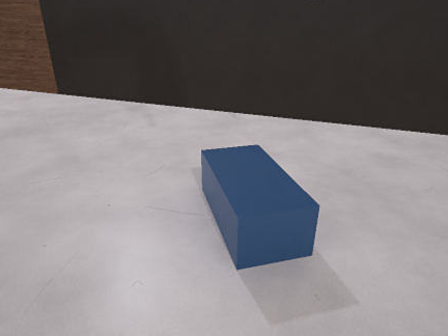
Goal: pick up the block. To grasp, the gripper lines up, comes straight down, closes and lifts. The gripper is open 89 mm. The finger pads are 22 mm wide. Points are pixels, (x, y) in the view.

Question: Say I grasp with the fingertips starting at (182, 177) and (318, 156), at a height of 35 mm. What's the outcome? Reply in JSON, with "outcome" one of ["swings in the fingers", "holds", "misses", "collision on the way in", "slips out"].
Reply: {"outcome": "misses"}
